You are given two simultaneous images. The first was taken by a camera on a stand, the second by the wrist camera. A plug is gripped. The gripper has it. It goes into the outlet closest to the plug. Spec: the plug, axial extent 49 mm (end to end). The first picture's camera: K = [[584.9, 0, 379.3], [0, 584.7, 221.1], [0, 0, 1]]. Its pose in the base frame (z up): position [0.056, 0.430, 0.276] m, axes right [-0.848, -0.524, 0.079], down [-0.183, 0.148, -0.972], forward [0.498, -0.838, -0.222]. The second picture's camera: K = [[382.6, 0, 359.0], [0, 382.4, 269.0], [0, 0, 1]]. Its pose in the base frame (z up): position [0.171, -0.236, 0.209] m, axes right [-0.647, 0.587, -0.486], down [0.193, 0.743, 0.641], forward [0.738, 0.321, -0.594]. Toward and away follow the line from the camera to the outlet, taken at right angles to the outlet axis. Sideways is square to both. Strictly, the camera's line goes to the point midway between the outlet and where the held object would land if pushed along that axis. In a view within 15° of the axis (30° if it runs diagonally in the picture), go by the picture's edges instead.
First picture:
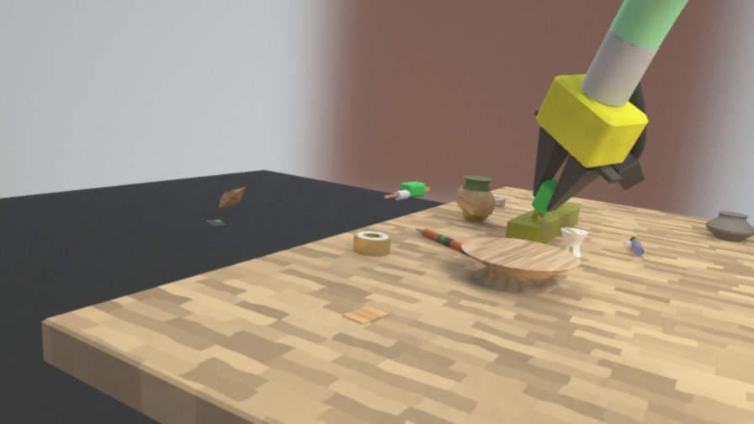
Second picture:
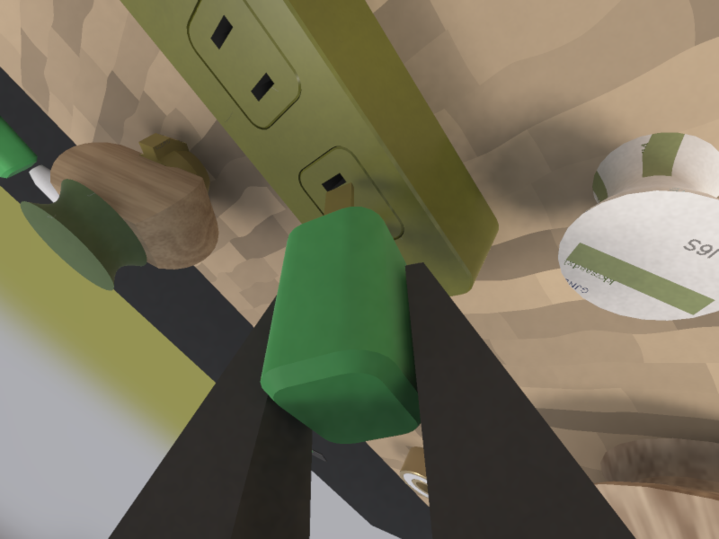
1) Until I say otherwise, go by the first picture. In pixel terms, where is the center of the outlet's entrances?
[533, 220]

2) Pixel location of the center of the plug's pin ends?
[536, 217]

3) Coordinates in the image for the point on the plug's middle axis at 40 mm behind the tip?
[551, 190]

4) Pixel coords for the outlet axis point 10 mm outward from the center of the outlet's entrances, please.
[535, 211]

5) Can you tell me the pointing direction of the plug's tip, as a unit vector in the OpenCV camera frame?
[-0.23, 0.73, 0.64]

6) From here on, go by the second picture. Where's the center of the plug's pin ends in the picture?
[352, 209]

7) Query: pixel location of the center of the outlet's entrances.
[349, 204]

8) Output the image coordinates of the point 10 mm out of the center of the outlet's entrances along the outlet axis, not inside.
[327, 227]

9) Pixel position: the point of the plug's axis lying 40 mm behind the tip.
[350, 359]

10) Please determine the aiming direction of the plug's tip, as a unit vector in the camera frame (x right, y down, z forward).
[-0.01, -0.71, 0.70]

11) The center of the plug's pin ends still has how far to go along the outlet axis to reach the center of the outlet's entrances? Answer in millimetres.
3.3 mm

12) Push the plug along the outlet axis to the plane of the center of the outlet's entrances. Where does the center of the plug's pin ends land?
[359, 202]

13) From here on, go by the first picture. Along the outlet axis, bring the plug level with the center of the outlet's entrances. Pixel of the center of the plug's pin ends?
[536, 220]

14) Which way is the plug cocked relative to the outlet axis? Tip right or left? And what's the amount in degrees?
left, 17°

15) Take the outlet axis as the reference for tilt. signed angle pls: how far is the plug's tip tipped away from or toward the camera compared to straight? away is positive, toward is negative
+25°

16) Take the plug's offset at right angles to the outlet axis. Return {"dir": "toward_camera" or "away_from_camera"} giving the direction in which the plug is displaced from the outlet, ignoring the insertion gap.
{"dir": "toward_camera"}

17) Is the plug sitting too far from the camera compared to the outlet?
No

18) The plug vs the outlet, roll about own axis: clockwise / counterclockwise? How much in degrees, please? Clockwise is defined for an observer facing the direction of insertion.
clockwise, 17°

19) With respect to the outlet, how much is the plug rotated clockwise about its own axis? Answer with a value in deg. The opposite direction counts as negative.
+17

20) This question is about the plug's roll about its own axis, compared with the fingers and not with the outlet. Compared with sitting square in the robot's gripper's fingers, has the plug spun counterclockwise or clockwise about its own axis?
counterclockwise

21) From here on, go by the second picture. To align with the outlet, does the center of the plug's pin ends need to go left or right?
left

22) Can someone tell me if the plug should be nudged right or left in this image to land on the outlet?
It should be nudged left.
